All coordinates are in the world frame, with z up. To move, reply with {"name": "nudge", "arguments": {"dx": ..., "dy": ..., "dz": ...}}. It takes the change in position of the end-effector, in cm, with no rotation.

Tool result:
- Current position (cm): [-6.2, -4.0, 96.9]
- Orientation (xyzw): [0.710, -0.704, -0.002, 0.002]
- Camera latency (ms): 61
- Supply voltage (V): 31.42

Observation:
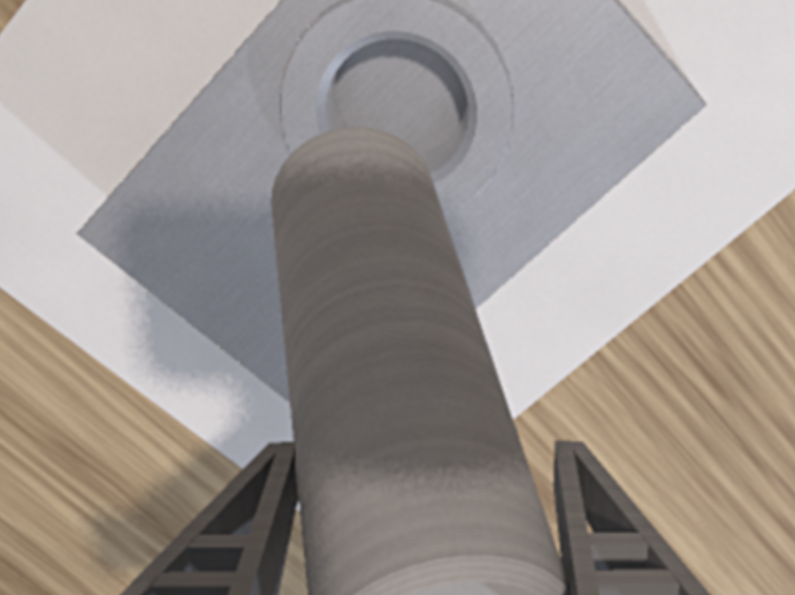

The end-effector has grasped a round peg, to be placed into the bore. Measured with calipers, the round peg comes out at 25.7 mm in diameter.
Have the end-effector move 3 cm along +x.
{"name": "nudge", "arguments": {"dx": 3.0, "dy": 0.0, "dz": 0.0}}
